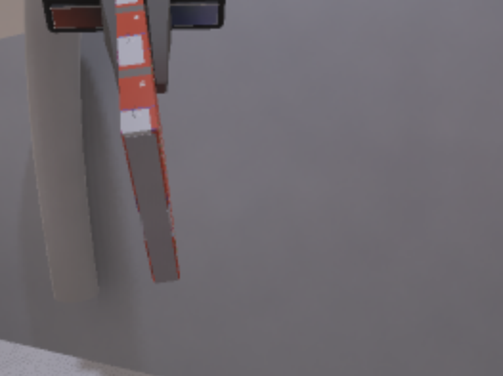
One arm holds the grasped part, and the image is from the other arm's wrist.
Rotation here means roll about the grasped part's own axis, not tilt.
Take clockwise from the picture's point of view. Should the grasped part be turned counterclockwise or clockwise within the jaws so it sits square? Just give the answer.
Clockwise
